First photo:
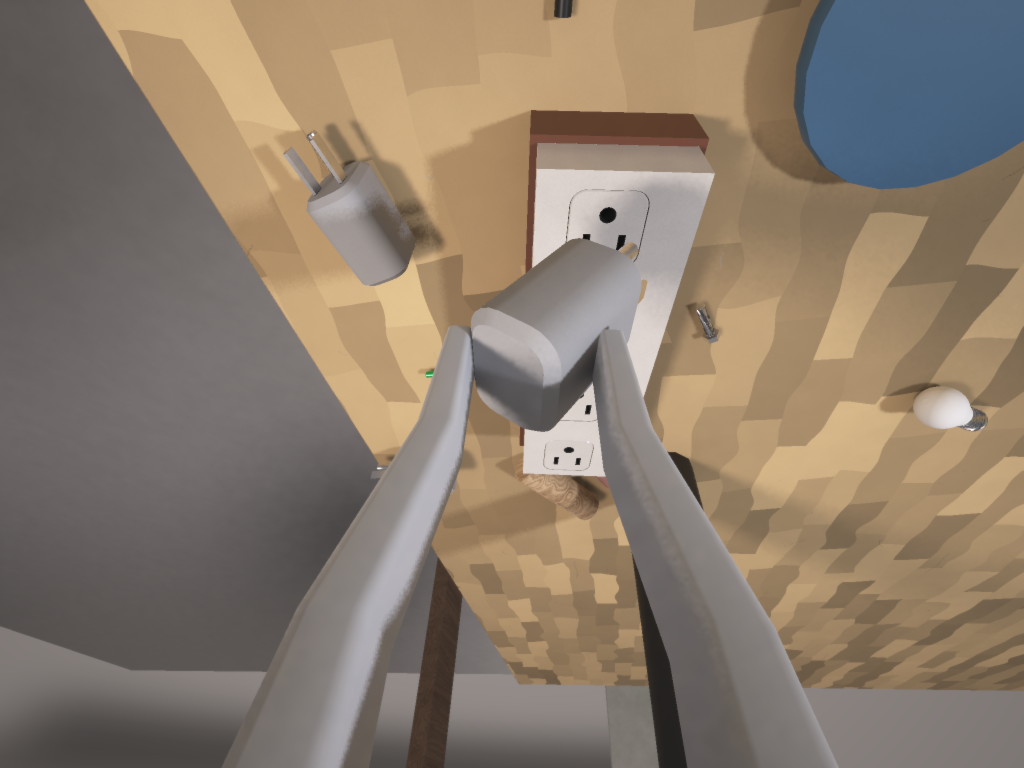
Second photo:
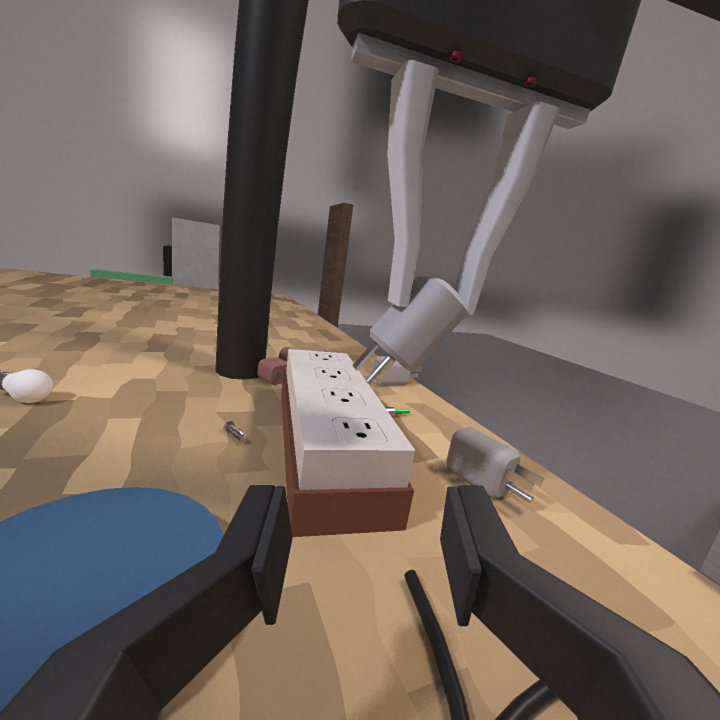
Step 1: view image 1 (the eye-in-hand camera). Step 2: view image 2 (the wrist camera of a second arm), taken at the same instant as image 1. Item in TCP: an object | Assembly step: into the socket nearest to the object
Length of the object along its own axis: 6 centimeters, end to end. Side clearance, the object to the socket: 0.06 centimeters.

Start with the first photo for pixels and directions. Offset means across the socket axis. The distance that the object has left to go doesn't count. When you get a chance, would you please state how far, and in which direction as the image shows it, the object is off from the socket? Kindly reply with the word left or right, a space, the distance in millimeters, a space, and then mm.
right 5 mm
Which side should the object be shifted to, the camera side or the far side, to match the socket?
The far side, 5 mm.
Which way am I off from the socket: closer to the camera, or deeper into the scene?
Closer to the camera.
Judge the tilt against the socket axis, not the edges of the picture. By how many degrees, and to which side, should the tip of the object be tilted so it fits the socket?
33° to the left
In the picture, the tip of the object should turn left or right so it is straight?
left
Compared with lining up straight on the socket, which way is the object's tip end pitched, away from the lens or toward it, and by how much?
Away from the lens, 13°
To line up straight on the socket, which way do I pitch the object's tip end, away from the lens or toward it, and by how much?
Toward the lens, 13°
